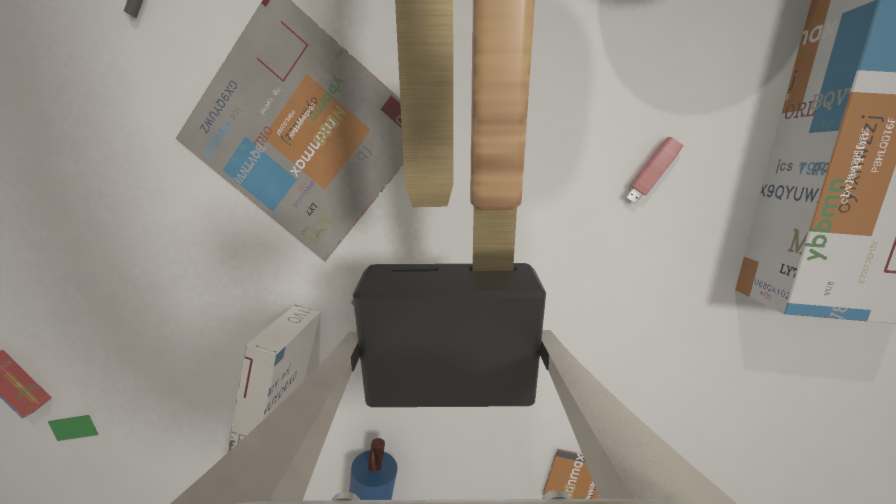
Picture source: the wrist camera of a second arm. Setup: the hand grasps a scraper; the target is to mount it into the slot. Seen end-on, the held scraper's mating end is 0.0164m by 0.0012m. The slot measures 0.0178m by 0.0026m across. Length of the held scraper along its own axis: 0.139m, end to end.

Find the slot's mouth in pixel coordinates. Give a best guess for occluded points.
x=413, y=269
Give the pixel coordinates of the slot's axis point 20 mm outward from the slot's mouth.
x=411, y=221
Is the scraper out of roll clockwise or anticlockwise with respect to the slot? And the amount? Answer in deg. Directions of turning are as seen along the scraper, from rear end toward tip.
2.6° anticlockwise
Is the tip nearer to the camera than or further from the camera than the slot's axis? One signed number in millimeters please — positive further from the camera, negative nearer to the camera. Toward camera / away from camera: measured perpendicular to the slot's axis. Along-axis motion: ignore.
-12.9
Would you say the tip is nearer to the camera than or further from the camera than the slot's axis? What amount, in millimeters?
12.9 mm nearer
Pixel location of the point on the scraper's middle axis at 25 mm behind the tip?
x=427, y=131
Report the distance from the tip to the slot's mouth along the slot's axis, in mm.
29.4
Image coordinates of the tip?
x=429, y=206
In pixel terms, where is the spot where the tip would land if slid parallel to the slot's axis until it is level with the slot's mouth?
x=432, y=282
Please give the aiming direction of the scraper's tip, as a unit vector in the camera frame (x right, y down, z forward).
[0.01, 0.92, 0.38]
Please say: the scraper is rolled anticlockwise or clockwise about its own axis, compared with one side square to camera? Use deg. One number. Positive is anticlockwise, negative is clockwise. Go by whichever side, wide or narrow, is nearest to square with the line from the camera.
-0.3
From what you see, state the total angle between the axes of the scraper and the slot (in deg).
0.0
